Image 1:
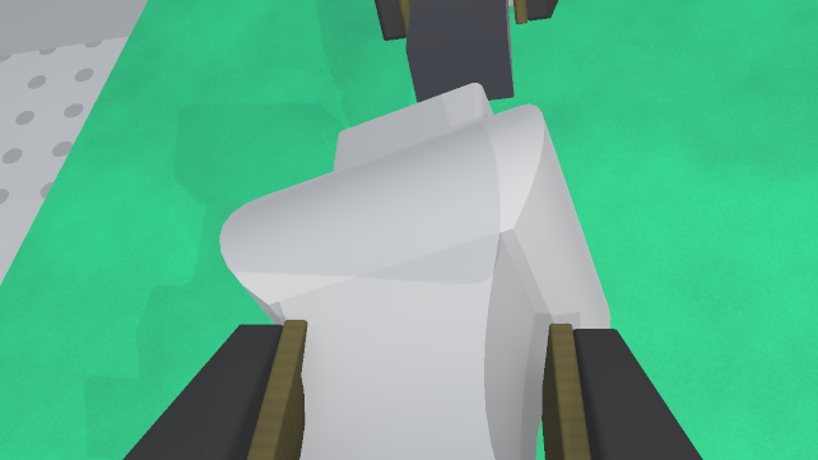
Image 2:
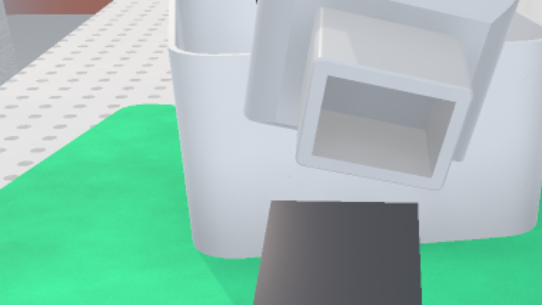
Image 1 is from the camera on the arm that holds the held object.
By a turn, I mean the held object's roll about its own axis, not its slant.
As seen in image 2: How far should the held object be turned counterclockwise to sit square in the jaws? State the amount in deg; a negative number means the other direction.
21

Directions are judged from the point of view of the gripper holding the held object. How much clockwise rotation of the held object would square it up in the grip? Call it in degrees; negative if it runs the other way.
21
